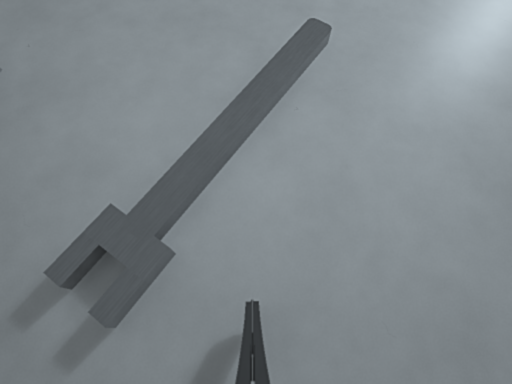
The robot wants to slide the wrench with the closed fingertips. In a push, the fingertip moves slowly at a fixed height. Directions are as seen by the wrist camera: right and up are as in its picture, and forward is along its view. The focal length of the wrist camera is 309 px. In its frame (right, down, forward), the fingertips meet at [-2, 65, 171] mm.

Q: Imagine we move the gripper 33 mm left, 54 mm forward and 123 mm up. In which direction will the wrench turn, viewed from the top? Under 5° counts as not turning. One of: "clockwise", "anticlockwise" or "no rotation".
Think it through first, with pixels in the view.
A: The push goes from [252, 309] to [207, 113].
In the view, it goes mostly up.
The center of mass is at [214, 148].
The push's line passes through the center of mass.
Pushing up, through the center of mass, slides it with almost no turn.
Answer: no rotation

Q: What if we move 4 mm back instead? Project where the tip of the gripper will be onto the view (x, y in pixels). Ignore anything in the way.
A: [252, 312]

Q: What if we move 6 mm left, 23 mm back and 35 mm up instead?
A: [240, 255]
